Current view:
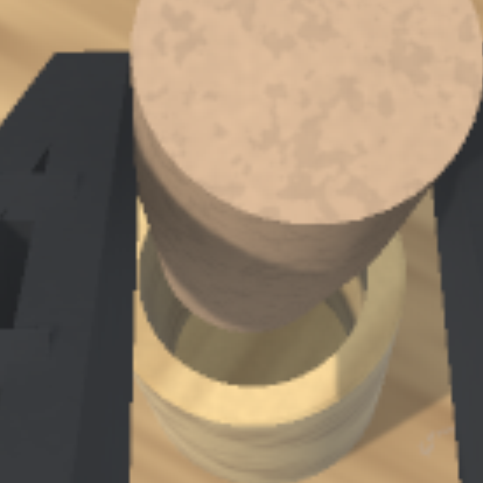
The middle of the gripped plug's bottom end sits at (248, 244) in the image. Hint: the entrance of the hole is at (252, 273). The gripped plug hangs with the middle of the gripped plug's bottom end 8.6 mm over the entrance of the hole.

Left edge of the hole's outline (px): (138, 271)
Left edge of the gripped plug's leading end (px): (159, 240)
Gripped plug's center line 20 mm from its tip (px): (275, 159)
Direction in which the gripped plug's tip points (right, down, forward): [-0.14, 0.40, 0.90]
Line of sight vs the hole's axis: 13 degrees
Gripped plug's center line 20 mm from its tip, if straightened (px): (238, 157)
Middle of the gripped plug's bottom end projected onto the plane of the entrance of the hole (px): (251, 273)
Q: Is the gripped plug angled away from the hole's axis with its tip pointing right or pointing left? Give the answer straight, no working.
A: Left
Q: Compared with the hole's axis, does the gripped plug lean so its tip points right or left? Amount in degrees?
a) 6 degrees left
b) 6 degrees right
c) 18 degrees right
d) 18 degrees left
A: a
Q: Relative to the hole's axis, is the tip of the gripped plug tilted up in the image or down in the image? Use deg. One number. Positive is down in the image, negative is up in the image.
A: 0
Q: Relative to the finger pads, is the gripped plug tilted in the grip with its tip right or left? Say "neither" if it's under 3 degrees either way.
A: Left
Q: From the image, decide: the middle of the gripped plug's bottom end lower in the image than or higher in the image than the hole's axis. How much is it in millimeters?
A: 0.0 mm
